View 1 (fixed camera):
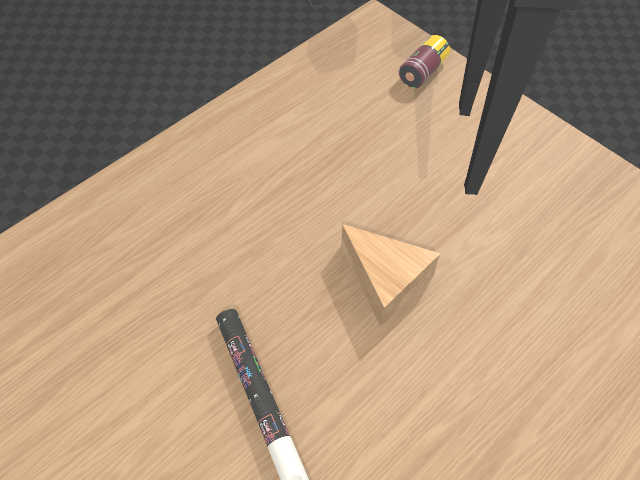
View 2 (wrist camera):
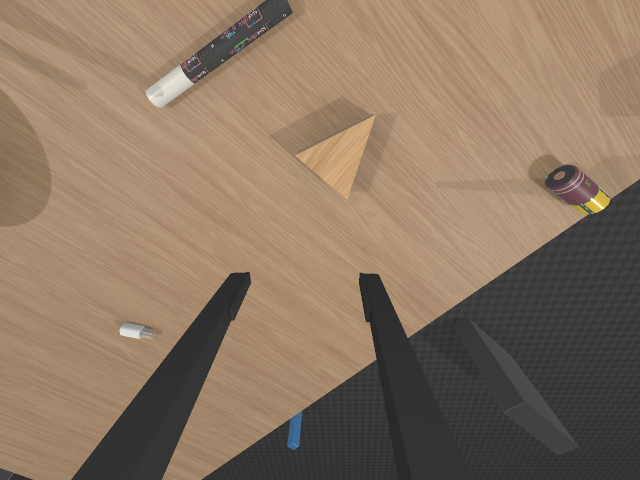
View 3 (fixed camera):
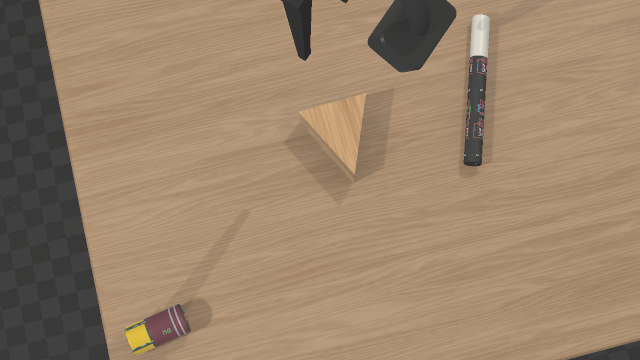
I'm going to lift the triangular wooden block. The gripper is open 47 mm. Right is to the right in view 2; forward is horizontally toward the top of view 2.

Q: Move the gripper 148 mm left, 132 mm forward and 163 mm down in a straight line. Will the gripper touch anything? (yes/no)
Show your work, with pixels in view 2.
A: Path of the gripper's tip: (304, 277) to (127, 15)
Height above the table: 176 mm to 13 mm
Nothing is in the way.
Answer: no
